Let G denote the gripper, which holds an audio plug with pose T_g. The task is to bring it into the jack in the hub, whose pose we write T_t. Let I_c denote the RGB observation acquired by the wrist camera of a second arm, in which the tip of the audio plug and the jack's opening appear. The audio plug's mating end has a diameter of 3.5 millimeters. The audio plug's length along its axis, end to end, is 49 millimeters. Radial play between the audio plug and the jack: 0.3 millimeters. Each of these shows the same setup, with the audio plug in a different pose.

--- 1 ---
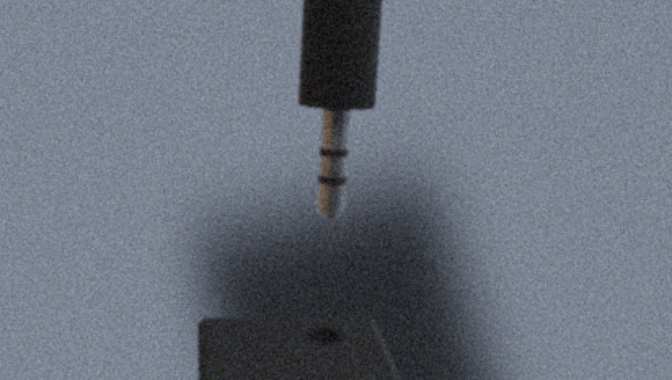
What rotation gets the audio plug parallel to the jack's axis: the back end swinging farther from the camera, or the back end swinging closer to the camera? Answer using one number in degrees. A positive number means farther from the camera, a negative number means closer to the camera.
-4
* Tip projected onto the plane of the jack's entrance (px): (327, 323)
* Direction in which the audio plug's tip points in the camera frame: [-0.03, 0.98, 0.20]
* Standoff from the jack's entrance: 15 mm

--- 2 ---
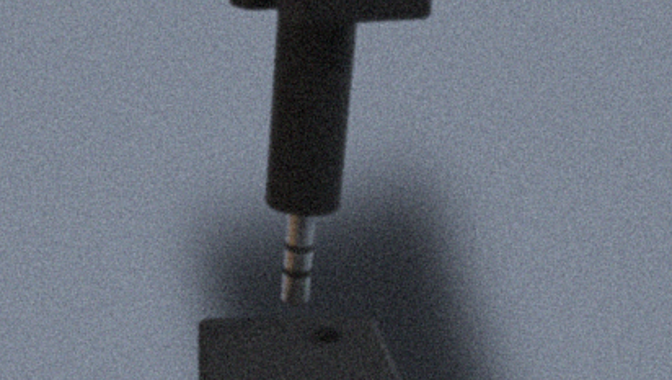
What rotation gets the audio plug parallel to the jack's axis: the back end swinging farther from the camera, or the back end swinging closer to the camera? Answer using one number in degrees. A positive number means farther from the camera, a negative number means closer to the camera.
4
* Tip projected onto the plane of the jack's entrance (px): (294, 318)
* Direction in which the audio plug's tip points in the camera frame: [-0.03, 0.94, 0.34]
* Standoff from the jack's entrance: 2 mm

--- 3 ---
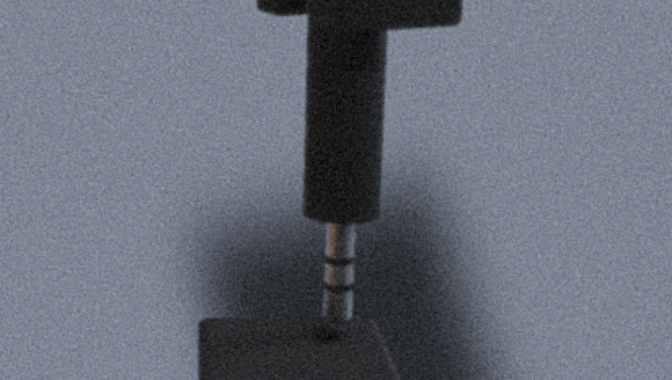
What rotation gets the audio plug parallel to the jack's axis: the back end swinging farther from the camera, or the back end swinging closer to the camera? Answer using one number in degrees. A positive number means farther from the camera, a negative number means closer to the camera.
-2
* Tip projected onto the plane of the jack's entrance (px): (337, 330)
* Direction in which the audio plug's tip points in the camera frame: [0.01, 0.97, 0.24]
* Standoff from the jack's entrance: 1 mm

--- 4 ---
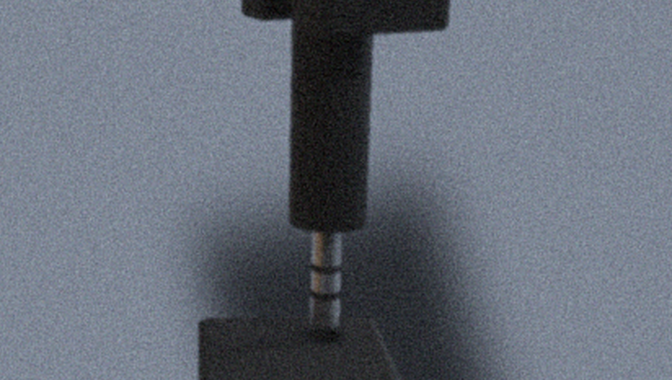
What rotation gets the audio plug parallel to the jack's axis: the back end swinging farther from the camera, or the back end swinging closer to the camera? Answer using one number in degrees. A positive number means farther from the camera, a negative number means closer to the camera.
0
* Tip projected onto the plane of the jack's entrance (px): (324, 336)
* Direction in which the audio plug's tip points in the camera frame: [0.01, 0.96, 0.26]
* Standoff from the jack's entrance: 1 mm
